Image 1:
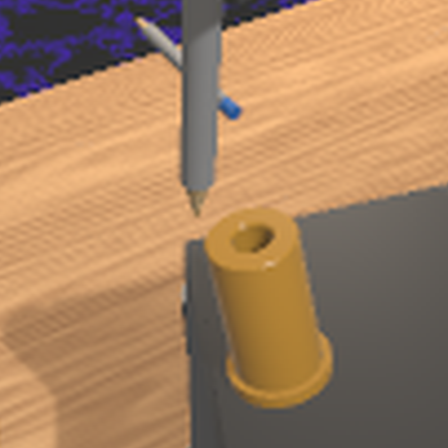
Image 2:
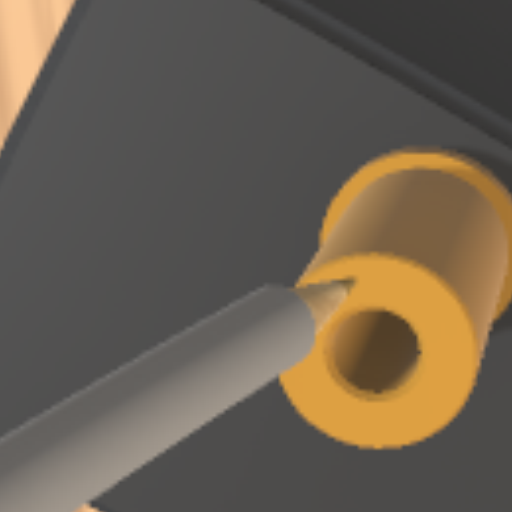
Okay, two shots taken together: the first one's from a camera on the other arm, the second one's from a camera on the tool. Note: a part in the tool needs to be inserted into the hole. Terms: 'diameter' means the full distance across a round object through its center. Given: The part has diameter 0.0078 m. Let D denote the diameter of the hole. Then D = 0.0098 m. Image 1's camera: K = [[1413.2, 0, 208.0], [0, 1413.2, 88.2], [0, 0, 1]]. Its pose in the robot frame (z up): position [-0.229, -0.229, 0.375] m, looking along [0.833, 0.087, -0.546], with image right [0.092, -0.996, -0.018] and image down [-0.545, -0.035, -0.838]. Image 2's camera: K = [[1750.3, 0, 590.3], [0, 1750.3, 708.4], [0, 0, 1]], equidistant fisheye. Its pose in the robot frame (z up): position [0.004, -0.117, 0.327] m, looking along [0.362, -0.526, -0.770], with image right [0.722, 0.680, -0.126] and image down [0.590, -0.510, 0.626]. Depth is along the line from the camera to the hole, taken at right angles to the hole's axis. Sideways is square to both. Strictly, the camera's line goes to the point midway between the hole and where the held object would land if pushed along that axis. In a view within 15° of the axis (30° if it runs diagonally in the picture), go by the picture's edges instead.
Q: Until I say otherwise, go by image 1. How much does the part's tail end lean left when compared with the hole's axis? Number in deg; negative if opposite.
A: -10
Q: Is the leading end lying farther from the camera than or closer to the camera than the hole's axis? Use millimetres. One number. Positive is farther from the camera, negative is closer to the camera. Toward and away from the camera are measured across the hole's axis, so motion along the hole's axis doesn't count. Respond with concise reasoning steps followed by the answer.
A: Image 1: leading end at [196, 216], hole at [251, 237]
Image 2: leading end at [353, 281], hole at [374, 353]
Let g be the gap along the axis, d the offset away from image 1's camera, and s the offset to the right in image 1
s ≈ -11.2 mm
In image 1 it looks 7.3 mm out along the axis: 0.77 g + 0.64 d + 0.01 s = 7.3
In image 2 it looks -4.9 mm across the axis (right is positive): 1.0 d - 0.09 s = -4.9
Solving: g = 14.5 mm, d = -5.9 mm
=> -5.9
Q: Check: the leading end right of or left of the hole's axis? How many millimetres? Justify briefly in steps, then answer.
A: Leading end at [196, 216], hole at [251, 237]
Gap along the axis ≈ 14.6 mm
Pushed straight in, it lands at [208, 264]
Its miss has a component of 47.9 px left
Scale that way ≈ 4.26 px/mm
Offset = 47.9 / 4.26 = 11.2 mm
=> 11.2 mm left
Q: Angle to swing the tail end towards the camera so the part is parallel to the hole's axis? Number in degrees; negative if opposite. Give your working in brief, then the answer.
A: If it were straight, the part would be seen about 52° from end-on
It's seen about 36° from end-on
Its tail end leans 52 - 36 = 16° closer to the camera, so its leading end points farther from the camera
=> -16
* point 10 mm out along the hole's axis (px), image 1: [243, 204]
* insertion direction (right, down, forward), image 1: [0.19, 0.81, 0.55]
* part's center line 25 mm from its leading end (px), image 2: [217, 362]
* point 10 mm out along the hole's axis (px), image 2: [360, 385]
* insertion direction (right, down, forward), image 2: [0.04, -0.51, 0.86]
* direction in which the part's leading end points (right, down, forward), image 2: [0.36, -0.48, 0.80]
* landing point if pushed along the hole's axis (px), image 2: [375, 241]
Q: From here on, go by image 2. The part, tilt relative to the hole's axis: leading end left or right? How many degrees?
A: 17° right
